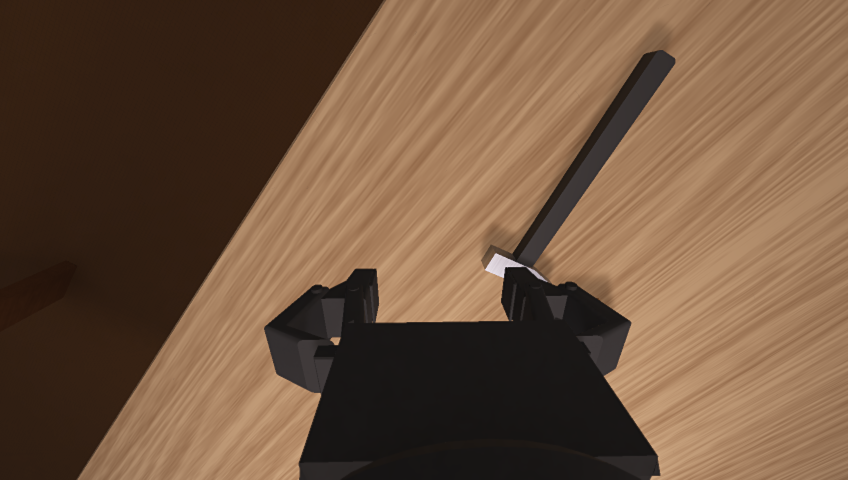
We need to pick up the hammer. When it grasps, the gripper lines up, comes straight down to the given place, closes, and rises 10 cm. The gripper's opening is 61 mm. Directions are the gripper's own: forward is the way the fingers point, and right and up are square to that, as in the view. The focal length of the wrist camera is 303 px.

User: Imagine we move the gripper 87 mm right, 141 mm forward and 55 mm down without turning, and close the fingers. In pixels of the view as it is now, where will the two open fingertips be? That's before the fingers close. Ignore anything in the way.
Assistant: [486, 255] and [548, 254]

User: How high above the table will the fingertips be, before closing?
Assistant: 10 mm

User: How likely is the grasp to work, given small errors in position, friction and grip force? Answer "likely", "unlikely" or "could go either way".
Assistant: unlikely

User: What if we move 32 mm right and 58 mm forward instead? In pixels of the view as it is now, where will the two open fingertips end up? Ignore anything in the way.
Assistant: [437, 237] and [528, 237]

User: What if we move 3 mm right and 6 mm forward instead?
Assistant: [385, 279] and [505, 278]

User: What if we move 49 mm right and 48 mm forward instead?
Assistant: [465, 243] and [560, 243]

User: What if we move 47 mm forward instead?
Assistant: [387, 245] and [483, 244]
